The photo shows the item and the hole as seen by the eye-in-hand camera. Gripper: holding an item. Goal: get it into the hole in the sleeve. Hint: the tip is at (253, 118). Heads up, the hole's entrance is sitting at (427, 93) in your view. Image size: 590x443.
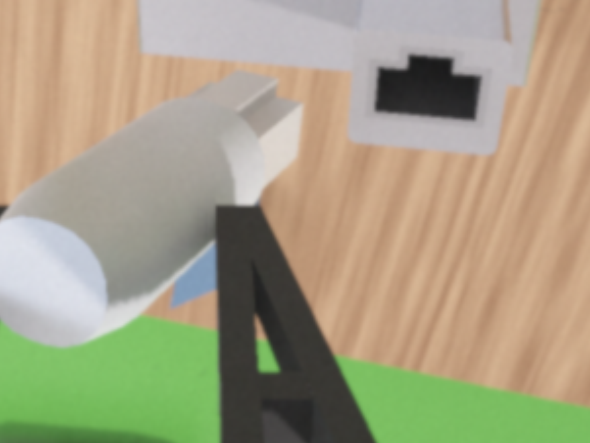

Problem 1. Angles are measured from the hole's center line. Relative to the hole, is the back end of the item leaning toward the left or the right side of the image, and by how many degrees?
Toward the left side, 15.6 degrees

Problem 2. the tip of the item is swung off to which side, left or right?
right

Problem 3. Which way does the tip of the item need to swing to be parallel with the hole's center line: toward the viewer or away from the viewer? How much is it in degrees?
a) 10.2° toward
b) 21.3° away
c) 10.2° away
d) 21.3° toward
d

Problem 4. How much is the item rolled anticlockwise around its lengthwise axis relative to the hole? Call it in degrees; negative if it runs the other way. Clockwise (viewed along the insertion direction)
0.0

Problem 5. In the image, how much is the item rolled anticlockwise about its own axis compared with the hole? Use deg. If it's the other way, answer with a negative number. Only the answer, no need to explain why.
0.0

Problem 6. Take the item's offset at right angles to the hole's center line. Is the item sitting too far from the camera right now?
Yes

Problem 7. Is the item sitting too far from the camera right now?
Yes

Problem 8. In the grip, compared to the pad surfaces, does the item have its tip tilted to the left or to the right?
Right

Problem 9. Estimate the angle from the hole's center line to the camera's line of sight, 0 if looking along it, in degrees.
38.8

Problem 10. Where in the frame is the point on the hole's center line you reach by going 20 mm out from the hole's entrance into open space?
(425, 216)

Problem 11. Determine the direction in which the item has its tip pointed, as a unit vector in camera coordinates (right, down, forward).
[0.41, -0.18, 0.90]

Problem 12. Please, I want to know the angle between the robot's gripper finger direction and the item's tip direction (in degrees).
26.5

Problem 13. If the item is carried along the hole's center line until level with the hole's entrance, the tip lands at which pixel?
(258, 93)

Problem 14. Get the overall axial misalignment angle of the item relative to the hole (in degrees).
26.2

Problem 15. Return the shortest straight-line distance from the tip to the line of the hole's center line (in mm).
19.8
